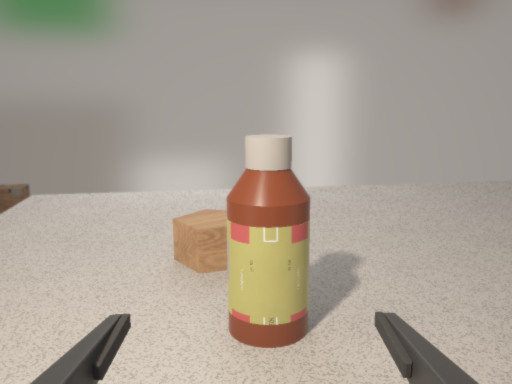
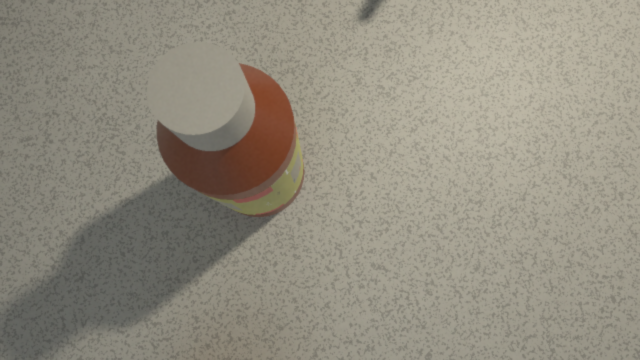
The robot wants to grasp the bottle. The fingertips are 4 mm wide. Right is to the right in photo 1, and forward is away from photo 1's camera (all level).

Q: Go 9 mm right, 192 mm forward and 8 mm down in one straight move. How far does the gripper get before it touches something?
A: All the way
